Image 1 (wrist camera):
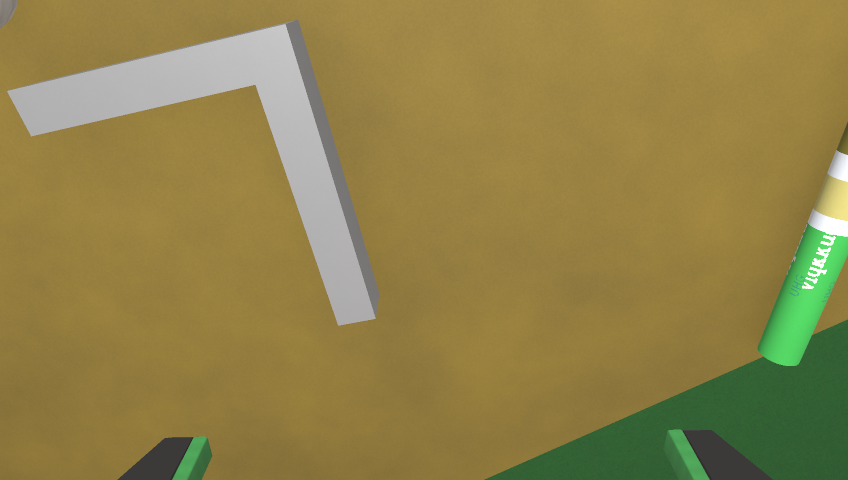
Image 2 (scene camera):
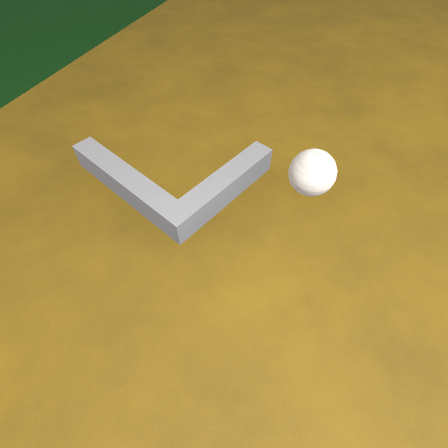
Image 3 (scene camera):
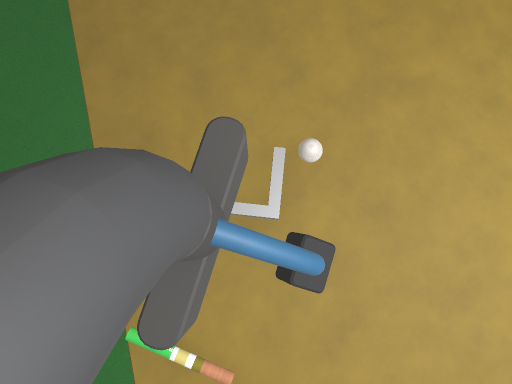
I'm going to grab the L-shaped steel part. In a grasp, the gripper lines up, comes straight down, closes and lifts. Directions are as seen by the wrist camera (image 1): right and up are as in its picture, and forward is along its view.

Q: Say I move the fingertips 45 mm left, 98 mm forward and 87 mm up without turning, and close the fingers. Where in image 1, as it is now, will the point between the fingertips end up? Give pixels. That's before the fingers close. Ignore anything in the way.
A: (299, 85)

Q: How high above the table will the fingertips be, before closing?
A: 7 mm

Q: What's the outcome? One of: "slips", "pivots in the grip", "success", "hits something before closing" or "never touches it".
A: hits something before closing
